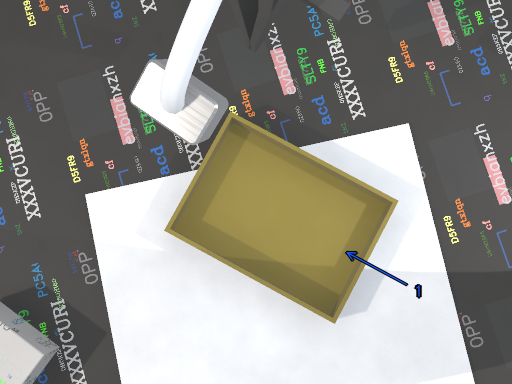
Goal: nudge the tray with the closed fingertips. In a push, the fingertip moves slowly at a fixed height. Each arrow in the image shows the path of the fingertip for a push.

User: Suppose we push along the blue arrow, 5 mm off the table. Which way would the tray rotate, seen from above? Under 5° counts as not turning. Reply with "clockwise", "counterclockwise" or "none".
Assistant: none
